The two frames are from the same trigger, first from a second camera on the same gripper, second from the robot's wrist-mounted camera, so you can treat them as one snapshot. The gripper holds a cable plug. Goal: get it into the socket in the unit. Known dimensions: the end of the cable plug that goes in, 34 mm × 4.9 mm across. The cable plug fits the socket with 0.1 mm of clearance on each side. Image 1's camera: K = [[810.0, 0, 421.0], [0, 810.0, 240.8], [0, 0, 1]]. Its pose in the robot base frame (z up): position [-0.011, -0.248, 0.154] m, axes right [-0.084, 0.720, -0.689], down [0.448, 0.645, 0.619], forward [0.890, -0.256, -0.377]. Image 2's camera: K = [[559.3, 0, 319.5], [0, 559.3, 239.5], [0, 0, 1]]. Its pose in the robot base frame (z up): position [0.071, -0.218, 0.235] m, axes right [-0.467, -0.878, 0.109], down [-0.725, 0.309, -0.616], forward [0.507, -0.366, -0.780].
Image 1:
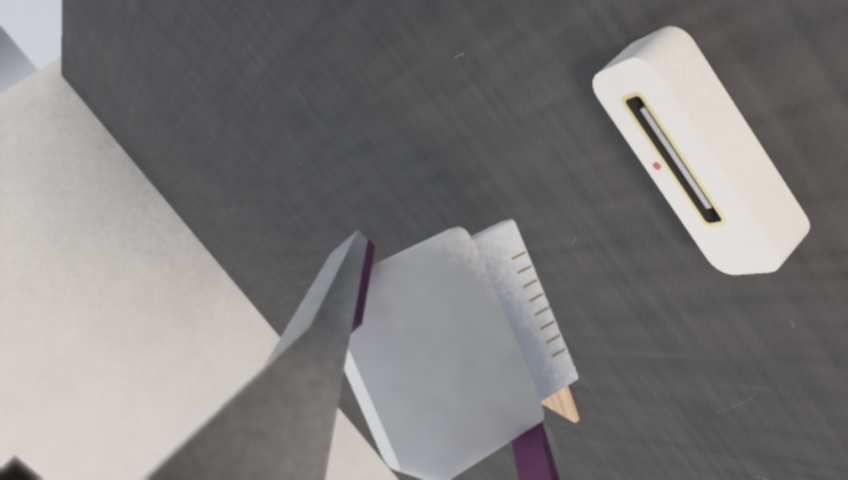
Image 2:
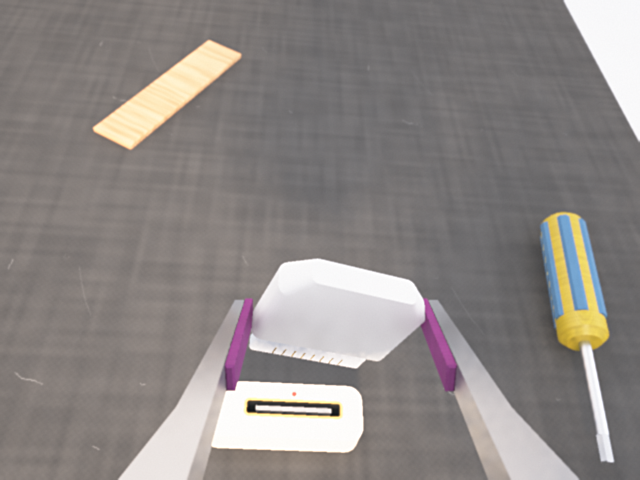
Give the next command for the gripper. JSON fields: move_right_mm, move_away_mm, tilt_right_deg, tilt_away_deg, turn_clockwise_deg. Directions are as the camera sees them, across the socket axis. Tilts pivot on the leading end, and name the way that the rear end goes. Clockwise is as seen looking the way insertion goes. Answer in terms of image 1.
{"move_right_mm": -0.4, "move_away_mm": 1.1, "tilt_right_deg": 14, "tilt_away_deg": 7, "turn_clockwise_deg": 0}
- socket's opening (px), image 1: (674, 161)
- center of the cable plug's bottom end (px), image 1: (540, 299)
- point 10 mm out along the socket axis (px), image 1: (647, 188)
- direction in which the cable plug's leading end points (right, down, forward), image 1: [0.82, -0.38, 0.43]
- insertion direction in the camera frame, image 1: [0.69, -0.62, 0.38]
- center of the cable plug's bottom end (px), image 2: (305, 351)
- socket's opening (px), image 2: (293, 408)
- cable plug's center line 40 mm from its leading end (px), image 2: (363, 283)
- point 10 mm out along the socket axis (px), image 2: (295, 397)
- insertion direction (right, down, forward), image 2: [-0.11, 0.62, 0.78]
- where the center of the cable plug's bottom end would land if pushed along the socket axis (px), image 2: (293, 411)
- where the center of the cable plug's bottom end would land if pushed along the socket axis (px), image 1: (677, 160)
